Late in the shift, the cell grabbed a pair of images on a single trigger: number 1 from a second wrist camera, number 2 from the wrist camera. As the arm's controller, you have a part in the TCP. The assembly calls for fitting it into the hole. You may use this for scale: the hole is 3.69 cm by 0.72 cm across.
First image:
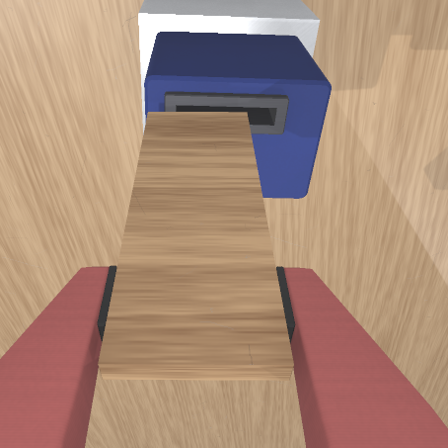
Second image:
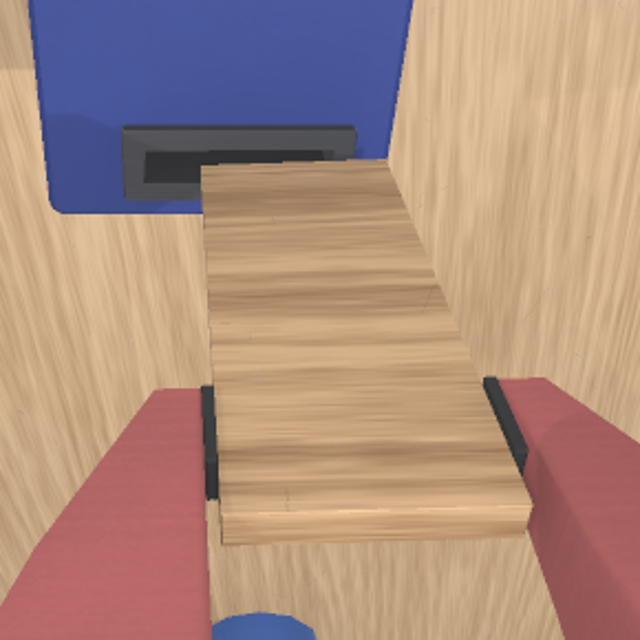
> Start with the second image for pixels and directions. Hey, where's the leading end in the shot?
[292, 175]
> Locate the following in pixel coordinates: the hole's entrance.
[237, 167]
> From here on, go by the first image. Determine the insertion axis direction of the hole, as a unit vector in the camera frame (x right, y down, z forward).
[-0.01, -0.54, 0.84]
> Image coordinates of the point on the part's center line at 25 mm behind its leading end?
[197, 160]
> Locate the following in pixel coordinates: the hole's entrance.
[225, 115]
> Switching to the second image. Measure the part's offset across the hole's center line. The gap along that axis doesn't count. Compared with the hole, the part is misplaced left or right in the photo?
Right
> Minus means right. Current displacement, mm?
-10.3 mm
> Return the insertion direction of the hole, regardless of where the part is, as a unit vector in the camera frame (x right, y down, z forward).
[0.01, -0.65, 0.76]
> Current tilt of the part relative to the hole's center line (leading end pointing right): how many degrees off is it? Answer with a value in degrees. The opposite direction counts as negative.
-1
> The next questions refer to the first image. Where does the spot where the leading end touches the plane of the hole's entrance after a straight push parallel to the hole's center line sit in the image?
[197, 114]
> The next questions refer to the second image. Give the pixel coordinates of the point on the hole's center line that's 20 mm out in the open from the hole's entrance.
[242, 223]
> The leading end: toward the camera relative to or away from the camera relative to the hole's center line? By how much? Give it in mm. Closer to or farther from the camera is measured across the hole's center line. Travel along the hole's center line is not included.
1.9 mm away
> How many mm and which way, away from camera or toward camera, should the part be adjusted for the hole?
1.9 mm toward the camera.
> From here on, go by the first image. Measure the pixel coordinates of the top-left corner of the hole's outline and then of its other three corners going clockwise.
[175, 105], [277, 108], [274, 125], [175, 122]
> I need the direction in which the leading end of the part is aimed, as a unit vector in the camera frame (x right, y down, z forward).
[0.00, -0.59, 0.81]
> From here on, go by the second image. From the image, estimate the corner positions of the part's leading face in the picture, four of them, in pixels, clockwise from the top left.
[200, 165], [385, 158], [382, 185], [201, 191]
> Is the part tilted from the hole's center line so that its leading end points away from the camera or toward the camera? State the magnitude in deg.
3 deg away
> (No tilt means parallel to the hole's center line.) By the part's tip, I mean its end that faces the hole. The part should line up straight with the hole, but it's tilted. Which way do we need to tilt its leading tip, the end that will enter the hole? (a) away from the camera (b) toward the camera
b
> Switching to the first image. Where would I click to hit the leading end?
[197, 118]
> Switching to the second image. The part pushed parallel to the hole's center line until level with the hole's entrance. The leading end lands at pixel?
[291, 167]
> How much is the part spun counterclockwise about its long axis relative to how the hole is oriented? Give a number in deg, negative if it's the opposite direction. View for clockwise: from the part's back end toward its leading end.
2
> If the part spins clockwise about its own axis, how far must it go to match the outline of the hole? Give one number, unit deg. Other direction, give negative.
2
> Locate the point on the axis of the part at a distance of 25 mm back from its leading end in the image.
[308, 241]
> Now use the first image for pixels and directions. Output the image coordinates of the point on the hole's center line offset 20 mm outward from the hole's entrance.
[229, 144]
